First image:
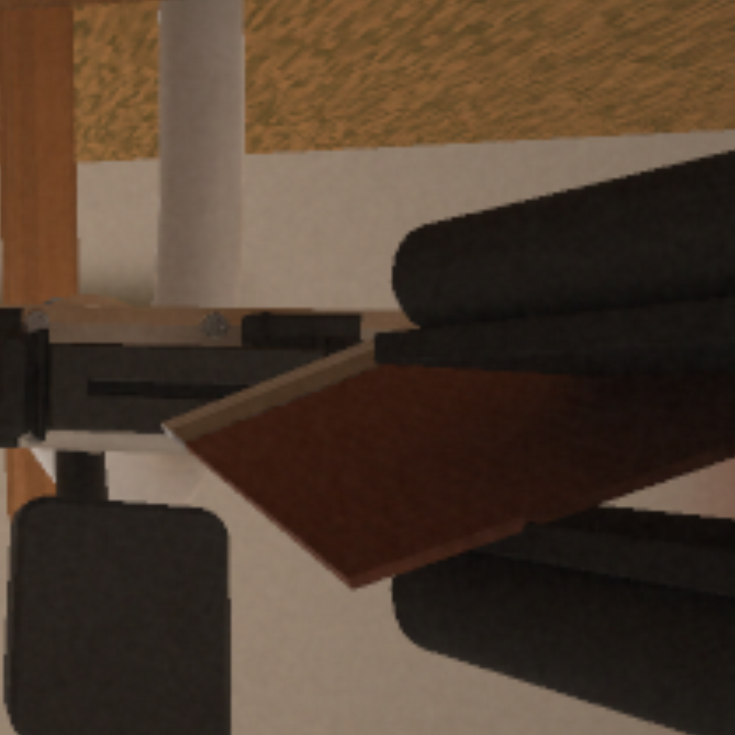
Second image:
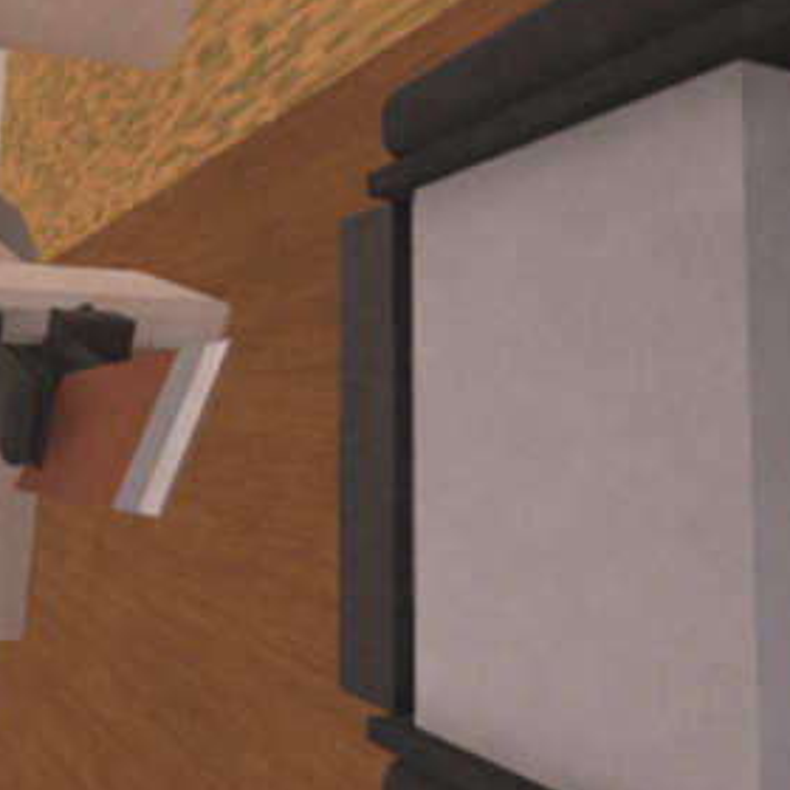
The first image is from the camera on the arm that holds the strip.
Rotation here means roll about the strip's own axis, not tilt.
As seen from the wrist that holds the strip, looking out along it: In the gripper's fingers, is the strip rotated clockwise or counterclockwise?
counterclockwise
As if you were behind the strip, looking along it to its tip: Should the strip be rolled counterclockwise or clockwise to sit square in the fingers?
clockwise
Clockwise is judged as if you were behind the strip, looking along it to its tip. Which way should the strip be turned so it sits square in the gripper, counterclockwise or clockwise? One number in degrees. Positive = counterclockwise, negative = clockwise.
-25
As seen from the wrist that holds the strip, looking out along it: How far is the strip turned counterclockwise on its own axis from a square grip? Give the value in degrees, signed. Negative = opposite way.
25
